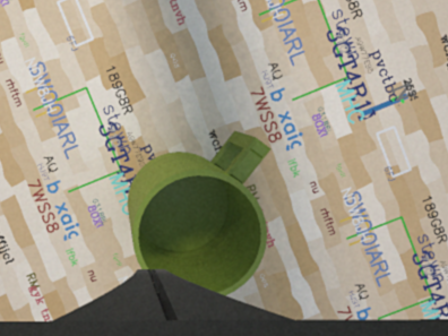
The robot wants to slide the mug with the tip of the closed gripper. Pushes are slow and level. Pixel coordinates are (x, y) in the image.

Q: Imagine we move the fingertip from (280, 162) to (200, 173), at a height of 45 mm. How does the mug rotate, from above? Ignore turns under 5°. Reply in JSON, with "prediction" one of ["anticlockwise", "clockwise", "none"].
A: {"prediction": "anticlockwise"}
